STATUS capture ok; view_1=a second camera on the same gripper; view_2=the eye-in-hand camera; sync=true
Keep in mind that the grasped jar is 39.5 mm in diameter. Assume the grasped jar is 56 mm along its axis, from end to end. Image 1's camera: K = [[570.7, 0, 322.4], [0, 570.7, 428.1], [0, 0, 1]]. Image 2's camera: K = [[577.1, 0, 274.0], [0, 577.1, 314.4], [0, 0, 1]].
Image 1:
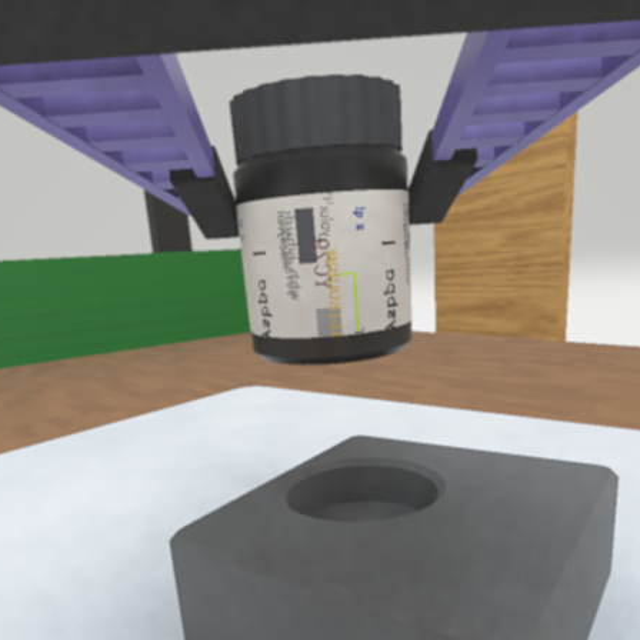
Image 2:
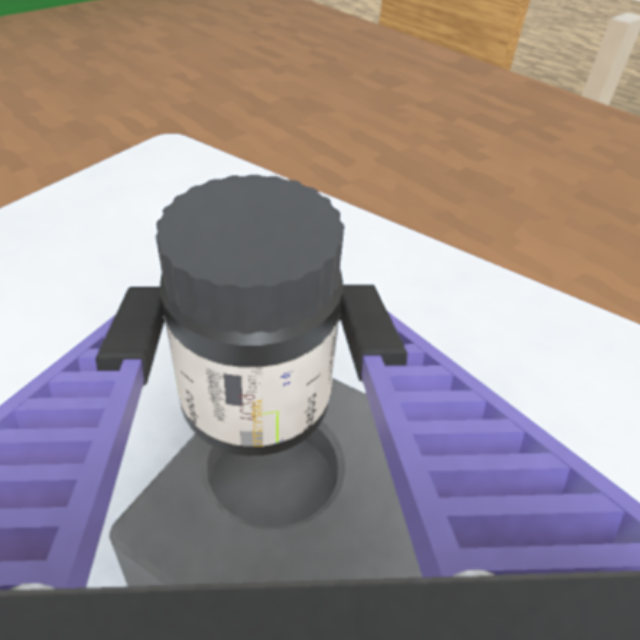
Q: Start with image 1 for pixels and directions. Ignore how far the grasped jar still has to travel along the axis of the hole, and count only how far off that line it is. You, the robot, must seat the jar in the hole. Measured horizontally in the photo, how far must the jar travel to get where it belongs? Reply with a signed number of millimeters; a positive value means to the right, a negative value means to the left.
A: +5.3 mm
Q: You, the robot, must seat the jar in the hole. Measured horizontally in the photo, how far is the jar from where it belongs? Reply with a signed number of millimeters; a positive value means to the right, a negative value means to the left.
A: -5.3 mm
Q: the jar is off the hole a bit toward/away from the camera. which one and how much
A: toward, 5.0 mm
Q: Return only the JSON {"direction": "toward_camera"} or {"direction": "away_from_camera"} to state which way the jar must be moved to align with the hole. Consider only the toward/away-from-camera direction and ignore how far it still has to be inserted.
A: {"direction": "away_from_camera"}
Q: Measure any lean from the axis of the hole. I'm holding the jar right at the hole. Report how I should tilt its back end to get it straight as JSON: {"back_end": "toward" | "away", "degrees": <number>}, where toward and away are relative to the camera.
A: {"back_end": "away", "degrees": 2}
